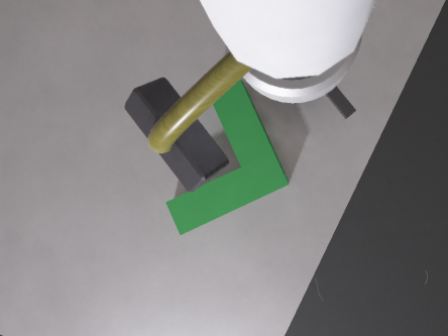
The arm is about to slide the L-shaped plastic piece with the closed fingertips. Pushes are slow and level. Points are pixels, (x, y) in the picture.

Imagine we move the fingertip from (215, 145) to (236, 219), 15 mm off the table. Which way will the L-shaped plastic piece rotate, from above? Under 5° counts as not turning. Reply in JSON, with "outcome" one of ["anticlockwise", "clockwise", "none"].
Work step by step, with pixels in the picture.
In the picture, it goes mostly down.
The center of mass is at (234, 163).
The push's line passes left of the center of mass.
Pushing down, left of the center of mass, turns it counterclockwise.
Answer: {"outcome": "anticlockwise"}
